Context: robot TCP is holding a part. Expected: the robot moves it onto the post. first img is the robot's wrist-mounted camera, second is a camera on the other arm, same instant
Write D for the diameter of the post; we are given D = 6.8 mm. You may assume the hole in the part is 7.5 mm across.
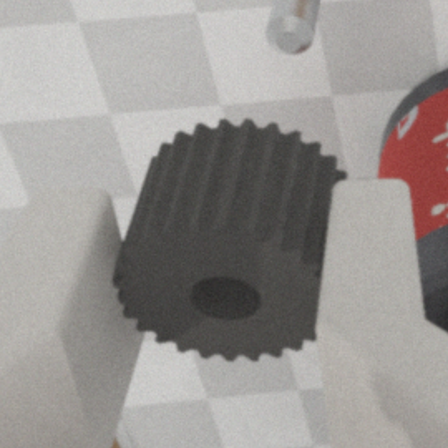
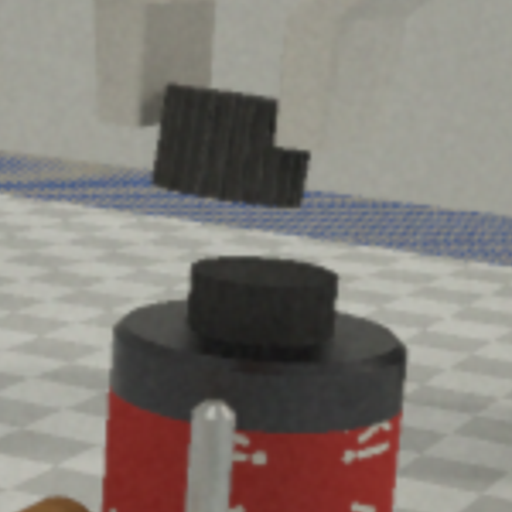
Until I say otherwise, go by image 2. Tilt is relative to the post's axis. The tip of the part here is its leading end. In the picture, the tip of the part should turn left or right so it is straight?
right
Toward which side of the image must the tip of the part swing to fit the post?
Right
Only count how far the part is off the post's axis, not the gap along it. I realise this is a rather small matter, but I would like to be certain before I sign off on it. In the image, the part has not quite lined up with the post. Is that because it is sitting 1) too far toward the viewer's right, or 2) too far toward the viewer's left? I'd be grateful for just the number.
2
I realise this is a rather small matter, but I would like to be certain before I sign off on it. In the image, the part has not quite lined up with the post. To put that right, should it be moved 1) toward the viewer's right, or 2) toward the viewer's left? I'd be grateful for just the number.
1
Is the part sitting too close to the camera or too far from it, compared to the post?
Too close
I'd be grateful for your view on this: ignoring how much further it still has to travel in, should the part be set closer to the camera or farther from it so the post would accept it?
farther
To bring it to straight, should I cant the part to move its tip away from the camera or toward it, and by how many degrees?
Tip away from the camera, 5°
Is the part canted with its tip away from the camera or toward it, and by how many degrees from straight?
Tip toward the camera, 5°
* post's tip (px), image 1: (288, 41)
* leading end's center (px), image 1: (251, 189)
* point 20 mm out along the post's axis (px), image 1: (269, 129)
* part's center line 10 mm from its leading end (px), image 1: (235, 258)
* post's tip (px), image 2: (214, 403)
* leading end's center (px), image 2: (225, 195)
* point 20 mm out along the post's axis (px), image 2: (224, 279)
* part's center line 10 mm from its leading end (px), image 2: (236, 130)
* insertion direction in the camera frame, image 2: [-0.04, 0.97, 0.24]
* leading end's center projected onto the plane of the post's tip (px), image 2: (210, 405)
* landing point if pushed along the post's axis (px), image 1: (285, 31)
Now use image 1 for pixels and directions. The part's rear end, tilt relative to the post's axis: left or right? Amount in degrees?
1 deg left
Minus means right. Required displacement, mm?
-0.6 mm
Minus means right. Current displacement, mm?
0.6 mm
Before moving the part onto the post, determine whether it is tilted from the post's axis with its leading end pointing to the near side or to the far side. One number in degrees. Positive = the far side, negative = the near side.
-7
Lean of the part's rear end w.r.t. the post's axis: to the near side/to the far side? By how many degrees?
7 deg to the far side
